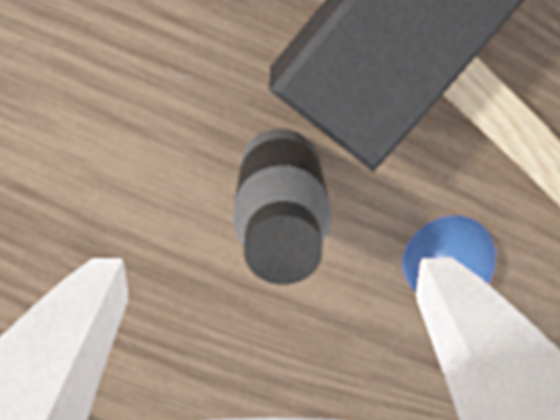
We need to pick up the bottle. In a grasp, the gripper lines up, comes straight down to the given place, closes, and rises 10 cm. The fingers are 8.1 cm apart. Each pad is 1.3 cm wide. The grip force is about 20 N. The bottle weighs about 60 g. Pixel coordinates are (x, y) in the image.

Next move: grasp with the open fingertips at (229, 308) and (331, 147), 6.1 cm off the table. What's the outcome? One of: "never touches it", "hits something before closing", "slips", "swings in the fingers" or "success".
success
